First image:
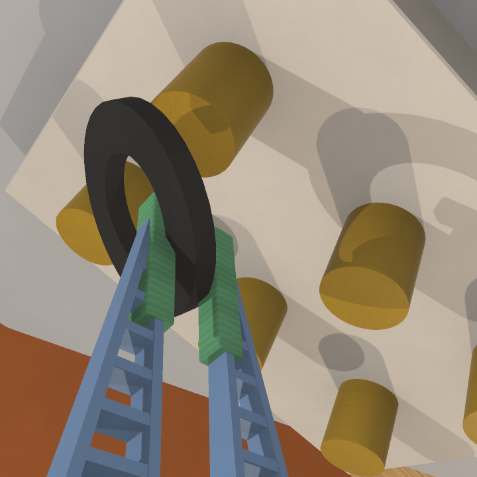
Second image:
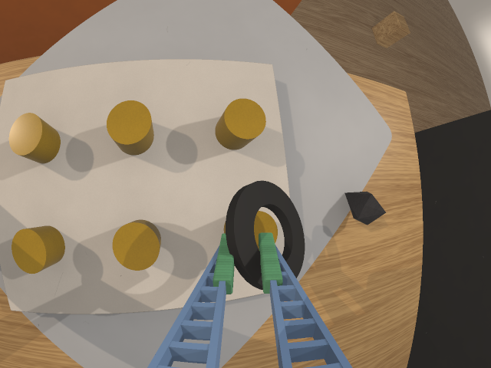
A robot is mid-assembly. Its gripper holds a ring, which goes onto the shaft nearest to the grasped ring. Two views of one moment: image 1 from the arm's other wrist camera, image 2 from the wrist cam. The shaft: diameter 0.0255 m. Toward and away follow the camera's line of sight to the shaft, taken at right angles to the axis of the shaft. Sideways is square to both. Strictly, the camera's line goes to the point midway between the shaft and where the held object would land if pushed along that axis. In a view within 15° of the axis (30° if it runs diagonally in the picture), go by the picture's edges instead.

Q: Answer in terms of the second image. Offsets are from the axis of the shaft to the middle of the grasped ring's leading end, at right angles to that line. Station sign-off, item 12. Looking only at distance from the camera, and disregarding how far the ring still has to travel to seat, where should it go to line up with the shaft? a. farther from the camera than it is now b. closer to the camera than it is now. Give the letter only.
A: a
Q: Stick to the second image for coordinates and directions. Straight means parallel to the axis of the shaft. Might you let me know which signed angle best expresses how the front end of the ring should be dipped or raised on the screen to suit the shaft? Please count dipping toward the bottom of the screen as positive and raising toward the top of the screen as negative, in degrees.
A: -21°
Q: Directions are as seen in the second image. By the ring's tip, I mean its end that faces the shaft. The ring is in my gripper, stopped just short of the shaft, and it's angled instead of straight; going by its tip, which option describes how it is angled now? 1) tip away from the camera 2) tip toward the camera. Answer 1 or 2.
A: 2
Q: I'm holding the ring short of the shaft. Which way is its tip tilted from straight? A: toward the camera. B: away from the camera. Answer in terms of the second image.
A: A
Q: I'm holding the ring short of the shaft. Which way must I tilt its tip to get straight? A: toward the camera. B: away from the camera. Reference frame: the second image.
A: B
